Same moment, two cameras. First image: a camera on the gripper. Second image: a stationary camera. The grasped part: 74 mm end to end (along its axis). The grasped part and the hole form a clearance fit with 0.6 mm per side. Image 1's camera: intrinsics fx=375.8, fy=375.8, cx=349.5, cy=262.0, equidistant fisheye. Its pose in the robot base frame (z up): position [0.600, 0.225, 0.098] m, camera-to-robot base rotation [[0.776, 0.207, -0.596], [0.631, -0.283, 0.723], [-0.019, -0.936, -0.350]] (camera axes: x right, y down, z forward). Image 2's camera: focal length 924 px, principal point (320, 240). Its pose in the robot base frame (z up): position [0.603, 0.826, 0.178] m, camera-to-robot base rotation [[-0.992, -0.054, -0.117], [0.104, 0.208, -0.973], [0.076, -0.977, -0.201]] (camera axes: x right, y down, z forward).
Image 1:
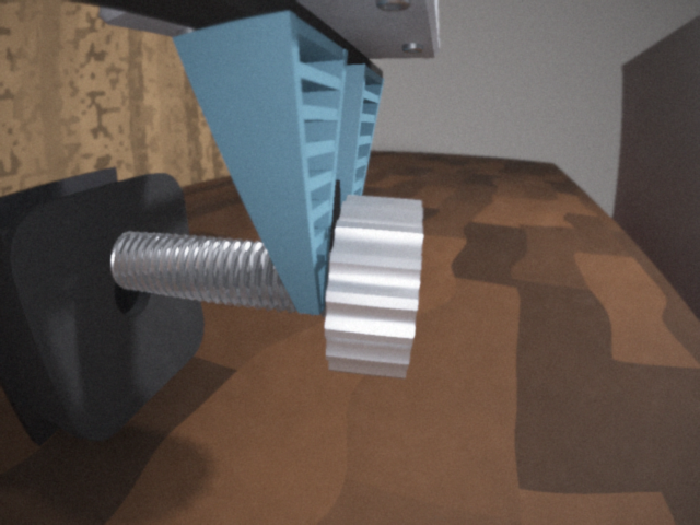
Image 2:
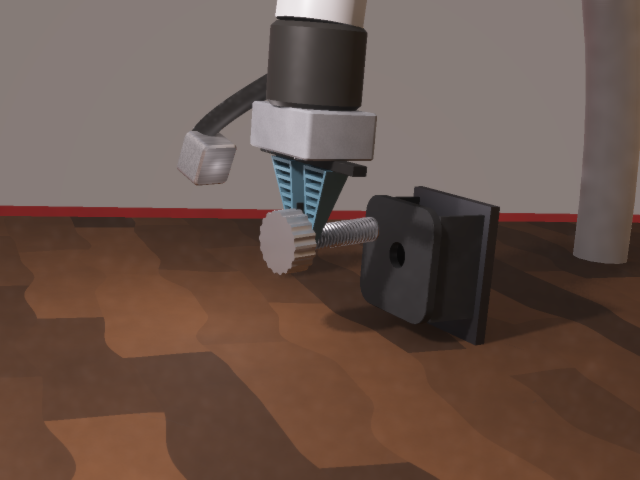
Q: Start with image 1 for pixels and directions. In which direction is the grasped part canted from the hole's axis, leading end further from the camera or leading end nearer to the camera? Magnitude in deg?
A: Nearer, 7 deg

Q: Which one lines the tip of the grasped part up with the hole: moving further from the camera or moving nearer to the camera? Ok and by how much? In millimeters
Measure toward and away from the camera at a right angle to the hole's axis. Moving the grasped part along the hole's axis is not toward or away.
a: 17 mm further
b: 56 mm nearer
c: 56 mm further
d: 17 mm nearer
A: a

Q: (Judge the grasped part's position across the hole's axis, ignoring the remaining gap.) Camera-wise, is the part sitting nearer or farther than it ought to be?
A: nearer
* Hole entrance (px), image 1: (133, 290)
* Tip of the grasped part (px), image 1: (127, 259)
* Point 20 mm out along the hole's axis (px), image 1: (178, 298)
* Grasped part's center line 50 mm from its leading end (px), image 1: (304, 279)
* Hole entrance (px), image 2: (397, 255)
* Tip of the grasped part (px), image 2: (372, 228)
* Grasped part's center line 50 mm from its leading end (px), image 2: (309, 238)
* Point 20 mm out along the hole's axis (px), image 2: (371, 256)
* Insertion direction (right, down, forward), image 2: [0.85, -0.04, 0.52]
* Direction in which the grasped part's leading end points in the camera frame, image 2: [0.80, -0.12, 0.59]
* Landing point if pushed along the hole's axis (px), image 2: (389, 228)
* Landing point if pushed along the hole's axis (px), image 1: (98, 256)

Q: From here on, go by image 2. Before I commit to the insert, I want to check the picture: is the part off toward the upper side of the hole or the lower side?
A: It's off toward the upper side in the picture.

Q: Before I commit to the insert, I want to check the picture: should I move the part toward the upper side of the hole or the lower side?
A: Move it toward the lower side in the picture.

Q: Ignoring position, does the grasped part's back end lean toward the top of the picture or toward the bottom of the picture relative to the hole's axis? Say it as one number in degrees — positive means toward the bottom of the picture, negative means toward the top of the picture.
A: 5

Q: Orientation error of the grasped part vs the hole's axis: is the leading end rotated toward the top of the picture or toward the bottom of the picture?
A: Up
